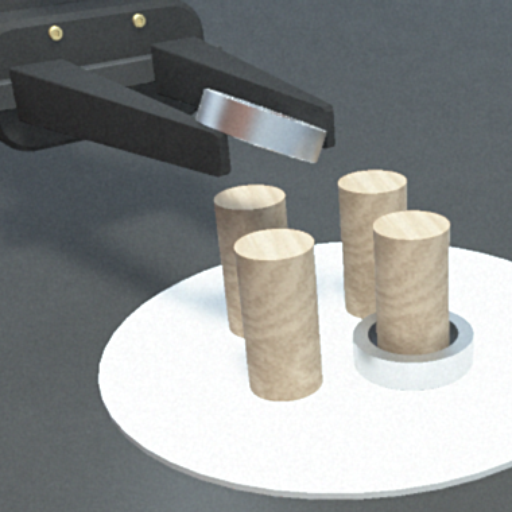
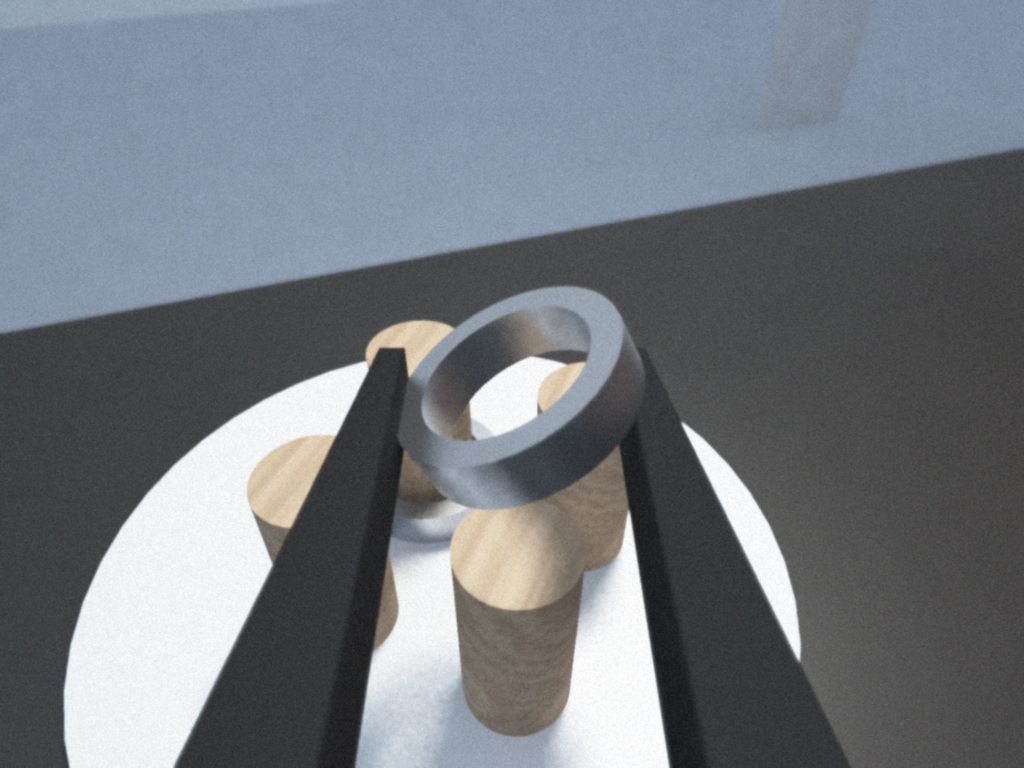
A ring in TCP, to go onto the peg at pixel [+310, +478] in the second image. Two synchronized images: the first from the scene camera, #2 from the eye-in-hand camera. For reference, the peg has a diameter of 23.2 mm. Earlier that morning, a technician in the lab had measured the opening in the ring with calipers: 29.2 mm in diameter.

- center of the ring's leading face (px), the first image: (256, 141)
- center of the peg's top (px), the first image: (372, 181)
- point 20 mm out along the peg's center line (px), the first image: (370, 123)
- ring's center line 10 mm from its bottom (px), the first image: (266, 110)
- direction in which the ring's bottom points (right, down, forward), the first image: [-0.33, 0.92, 0.19]
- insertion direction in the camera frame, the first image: [0.03, 0.89, 0.46]
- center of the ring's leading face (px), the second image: (530, 411)
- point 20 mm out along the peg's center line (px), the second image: (288, 399)
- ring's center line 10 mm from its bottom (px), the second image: (503, 368)
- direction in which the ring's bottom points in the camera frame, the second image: [0.44, 0.69, 0.57]
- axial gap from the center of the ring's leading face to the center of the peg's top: 2.2 cm
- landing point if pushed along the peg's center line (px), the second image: (528, 497)
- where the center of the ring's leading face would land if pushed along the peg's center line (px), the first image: (262, 207)

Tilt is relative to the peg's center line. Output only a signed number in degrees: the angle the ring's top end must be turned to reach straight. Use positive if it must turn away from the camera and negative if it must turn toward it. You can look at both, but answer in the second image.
-7

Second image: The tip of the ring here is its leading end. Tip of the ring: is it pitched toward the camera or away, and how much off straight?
Toward, 7°

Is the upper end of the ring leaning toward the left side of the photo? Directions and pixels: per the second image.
Yes

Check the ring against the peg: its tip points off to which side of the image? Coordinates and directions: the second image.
Right

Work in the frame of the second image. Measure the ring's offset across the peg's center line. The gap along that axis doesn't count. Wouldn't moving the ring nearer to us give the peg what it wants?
No

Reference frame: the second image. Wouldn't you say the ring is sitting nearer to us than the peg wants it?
Yes
